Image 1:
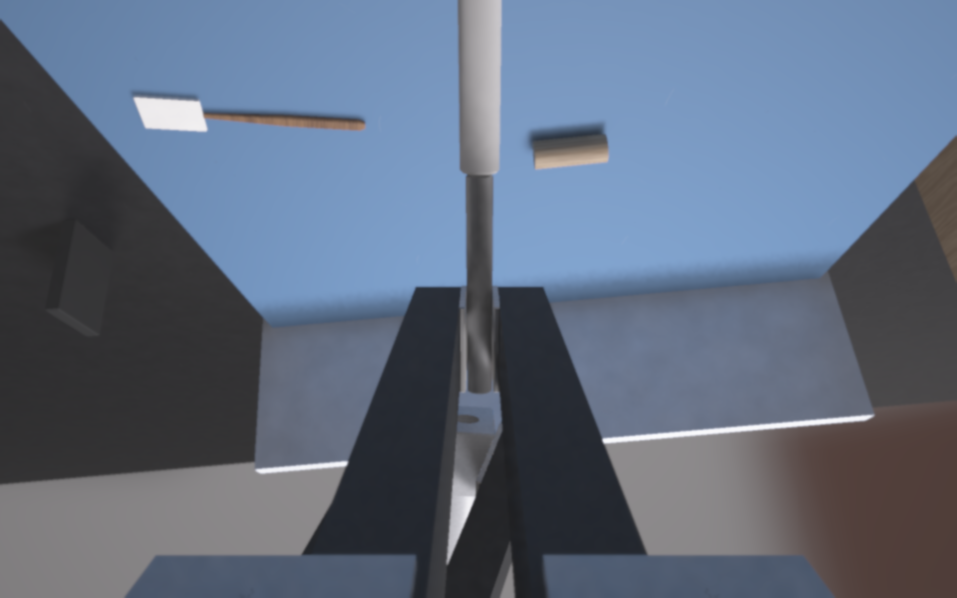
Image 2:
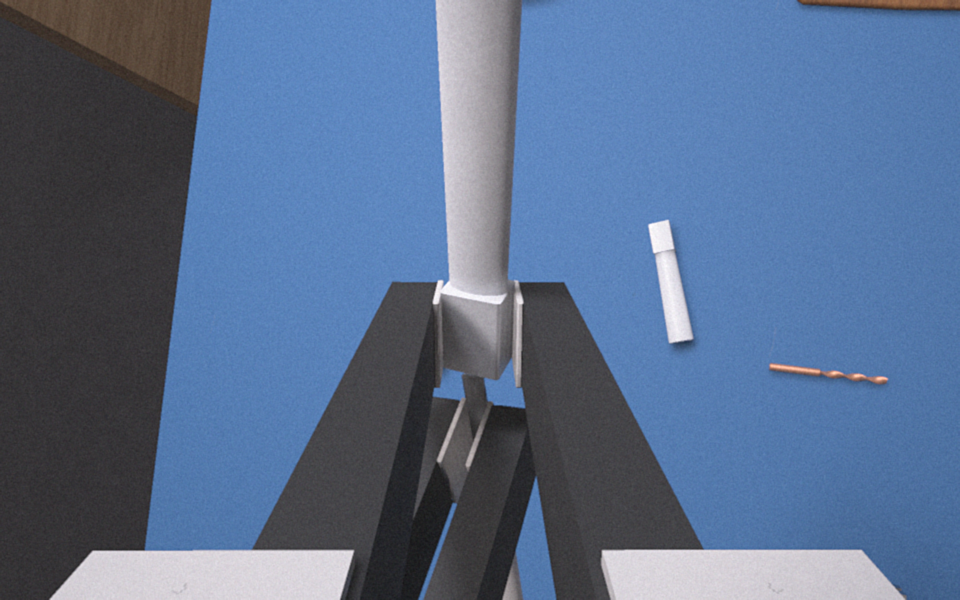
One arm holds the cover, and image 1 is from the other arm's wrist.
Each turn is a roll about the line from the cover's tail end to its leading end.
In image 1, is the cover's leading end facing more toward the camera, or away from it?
toward

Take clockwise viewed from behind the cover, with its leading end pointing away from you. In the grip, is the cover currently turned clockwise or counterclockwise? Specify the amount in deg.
clockwise, 21°
